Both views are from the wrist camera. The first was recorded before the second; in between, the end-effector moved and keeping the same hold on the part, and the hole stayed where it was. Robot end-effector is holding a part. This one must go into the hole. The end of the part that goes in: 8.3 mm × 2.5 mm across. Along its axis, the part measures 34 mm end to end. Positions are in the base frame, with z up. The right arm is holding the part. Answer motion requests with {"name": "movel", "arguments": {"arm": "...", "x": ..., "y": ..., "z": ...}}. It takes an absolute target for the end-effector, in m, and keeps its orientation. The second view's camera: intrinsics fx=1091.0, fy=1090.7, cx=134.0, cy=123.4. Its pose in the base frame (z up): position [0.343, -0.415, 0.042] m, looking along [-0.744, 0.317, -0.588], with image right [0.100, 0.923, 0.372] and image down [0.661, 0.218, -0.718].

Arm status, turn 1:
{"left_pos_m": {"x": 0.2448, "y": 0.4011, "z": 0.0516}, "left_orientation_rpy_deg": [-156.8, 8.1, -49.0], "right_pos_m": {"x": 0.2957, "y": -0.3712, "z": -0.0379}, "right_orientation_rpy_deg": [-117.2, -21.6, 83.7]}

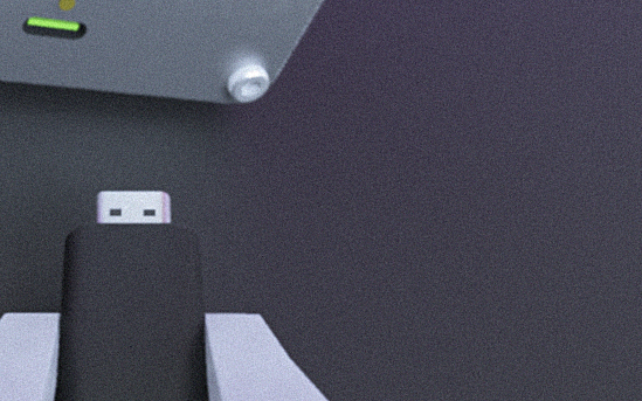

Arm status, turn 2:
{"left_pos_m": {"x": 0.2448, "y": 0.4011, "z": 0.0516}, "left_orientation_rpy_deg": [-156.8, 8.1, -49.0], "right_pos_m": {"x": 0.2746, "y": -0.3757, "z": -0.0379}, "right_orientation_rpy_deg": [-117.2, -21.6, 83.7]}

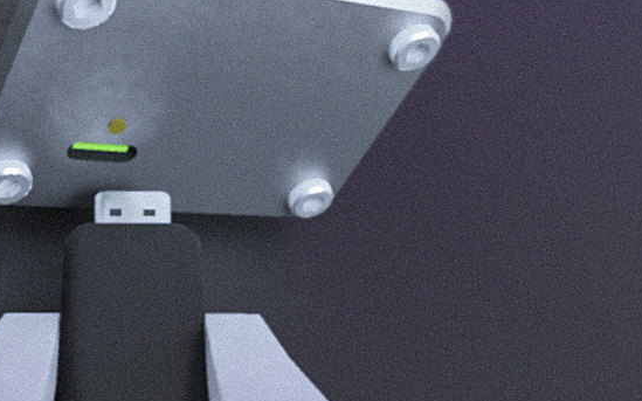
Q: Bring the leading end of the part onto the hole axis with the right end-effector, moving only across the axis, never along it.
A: {"name": "movel", "arguments": {"arm": "right", "x": 0.2754, "y": -0.3792, "z": -0.0351}}
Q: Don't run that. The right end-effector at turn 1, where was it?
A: {"x": 0.2957, "y": -0.3712, "z": -0.0379}
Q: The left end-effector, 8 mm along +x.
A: {"name": "movel", "arguments": {"arm": "left", "x": 0.2528, "y": 0.4011, "z": 0.0516}}
